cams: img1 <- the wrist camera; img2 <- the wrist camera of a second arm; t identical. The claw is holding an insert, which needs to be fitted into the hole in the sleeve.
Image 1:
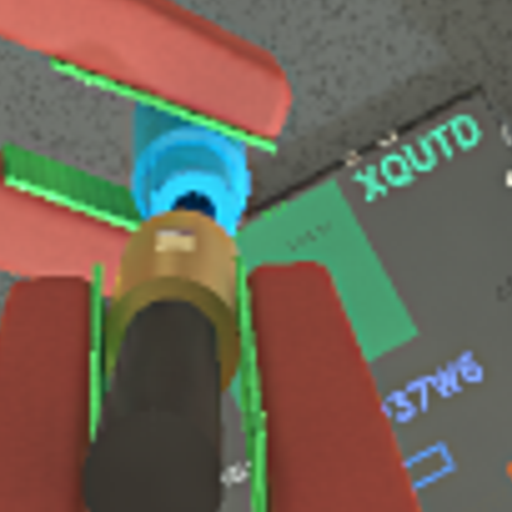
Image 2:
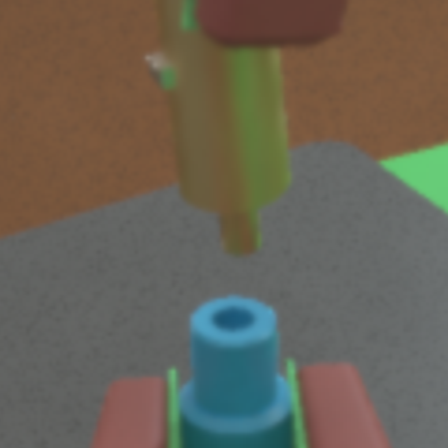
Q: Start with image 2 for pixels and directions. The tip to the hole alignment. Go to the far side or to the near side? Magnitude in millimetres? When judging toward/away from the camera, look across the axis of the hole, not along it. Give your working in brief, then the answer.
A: Image 2: tip at (241, 245), hole at (233, 319)
Image 1: tip at (183, 251), hole at (193, 214)
Let g be the gap along the axis, d the offset away from image 2's camera, and s the offset to the right in image 2
s ≈ 1.1 mm
In image 2 it looks 7.2 mm out along the axis: 0.84 g + 0.54 d = 7.2
In image 1 it looks -1.3 mm across the axis (right is positive): 0.87 d - 0.49 s = -1.3
Solving: g = 9.1 mm, d = -0.9 mm
Answer: 0.9 mm to the far side

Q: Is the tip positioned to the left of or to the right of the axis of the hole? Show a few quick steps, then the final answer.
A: Tip at (241, 245), hole at (233, 319)
Gap along the axis ≈ 9.1 mm
Pushed straight in, it lands at (244, 323)
Its miss has a component of 10.9 px right
Scale that way ≈ 9.7 px/mm
Offset = 10.9 / 9.7 = 1.1 mm
Answer: right

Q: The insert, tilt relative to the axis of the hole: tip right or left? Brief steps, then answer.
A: Tip at (241, 245)
20 mm back along its center line: (222, 72)
If it were straight, that would be at (236, 63)
The difference has a component of 14.5 px left
At about 10.37 px/mm, that's 14.5 / 10.37 = 1.4 mm
Its back end leans asin(1.4 / 20) = 4° that way, so its tip points right
Answer: right

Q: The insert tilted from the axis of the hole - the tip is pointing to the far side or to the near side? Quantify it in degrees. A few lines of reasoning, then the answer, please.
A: Tip at (241, 245)
20 mm back along its center line: (222, 72)
If it were straight, that would be at (236, 63)
The difference has a component of 7.7 px to the near side
At about 4.17 px/mm, that's 7.7 / 4.17 = 1.8 mm
Its back end leans asin(1.8 / 20) = 5° that way, so its tip points to the far side
Answer: 5° to the far side
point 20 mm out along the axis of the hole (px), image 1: (200, 284)
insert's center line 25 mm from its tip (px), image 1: (174, 321)
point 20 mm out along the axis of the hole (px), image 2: (227, 144)
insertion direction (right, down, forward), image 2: [0.03, 0.95, 0.32]
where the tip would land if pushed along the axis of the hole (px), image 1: (180, 220)
